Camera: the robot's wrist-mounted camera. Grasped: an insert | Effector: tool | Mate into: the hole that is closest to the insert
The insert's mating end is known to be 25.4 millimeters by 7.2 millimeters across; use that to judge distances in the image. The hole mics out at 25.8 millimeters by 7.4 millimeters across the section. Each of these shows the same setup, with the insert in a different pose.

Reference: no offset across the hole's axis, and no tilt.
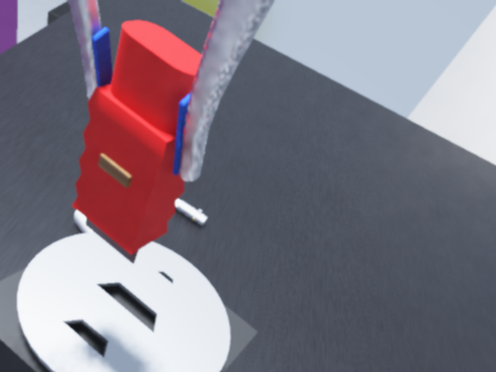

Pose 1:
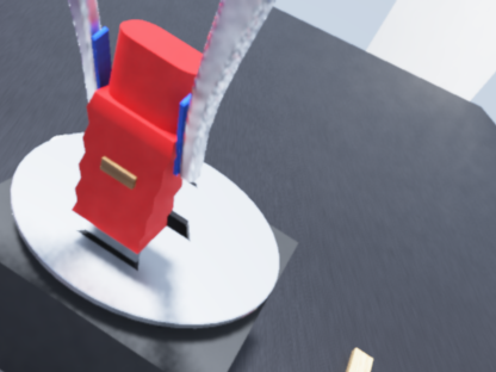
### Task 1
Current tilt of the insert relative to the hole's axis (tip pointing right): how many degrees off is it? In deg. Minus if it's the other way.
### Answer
-0.3
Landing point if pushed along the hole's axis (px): [113, 245]

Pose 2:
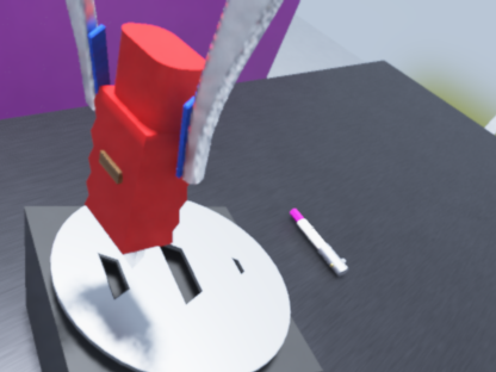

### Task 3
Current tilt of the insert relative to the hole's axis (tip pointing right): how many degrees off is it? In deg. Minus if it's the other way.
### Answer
+2.3
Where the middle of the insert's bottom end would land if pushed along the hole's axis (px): [112, 292]
